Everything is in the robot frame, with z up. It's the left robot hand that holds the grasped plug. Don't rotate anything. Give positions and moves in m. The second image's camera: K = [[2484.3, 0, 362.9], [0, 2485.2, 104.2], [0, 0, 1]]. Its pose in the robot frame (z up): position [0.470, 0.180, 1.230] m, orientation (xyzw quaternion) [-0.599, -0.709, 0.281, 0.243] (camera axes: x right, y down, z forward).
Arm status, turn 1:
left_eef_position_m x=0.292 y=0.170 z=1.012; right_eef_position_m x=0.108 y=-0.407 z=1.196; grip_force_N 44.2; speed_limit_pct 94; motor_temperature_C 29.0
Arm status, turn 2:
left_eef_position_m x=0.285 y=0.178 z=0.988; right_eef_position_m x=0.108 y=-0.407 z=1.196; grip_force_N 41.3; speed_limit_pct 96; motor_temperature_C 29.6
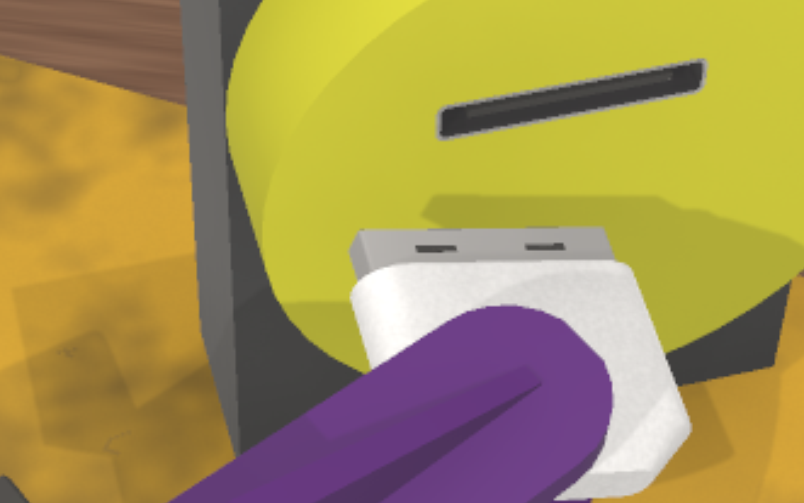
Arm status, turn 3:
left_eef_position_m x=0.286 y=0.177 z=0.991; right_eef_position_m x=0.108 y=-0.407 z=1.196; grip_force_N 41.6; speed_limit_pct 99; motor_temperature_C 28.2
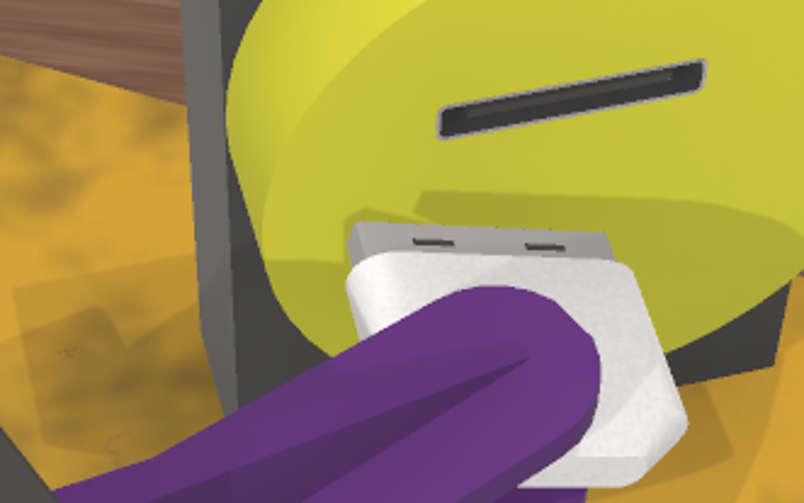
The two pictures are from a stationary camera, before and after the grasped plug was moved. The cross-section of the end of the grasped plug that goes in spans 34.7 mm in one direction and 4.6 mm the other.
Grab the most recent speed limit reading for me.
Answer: 99%
